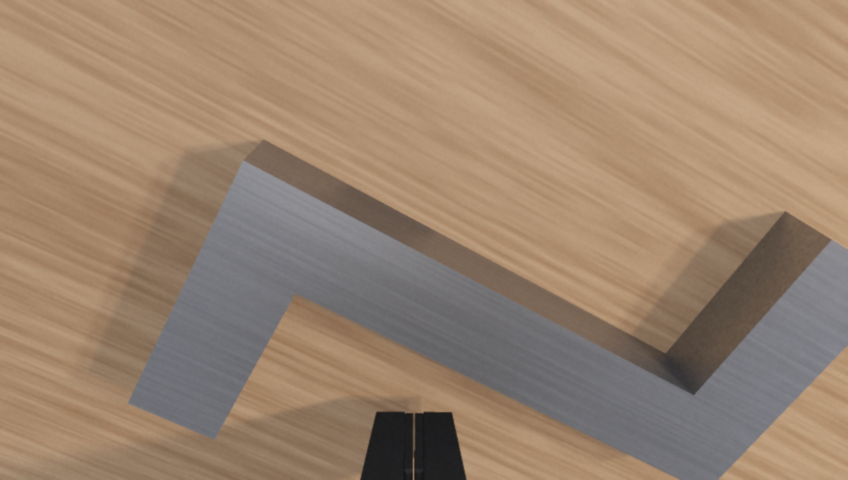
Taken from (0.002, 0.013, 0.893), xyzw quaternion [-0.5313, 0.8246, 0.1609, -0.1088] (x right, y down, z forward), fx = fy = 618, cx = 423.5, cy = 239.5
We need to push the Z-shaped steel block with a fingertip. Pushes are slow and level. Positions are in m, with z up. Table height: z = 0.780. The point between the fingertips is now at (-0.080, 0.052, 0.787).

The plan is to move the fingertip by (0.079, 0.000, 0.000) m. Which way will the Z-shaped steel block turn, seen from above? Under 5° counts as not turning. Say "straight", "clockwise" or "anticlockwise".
clockwise
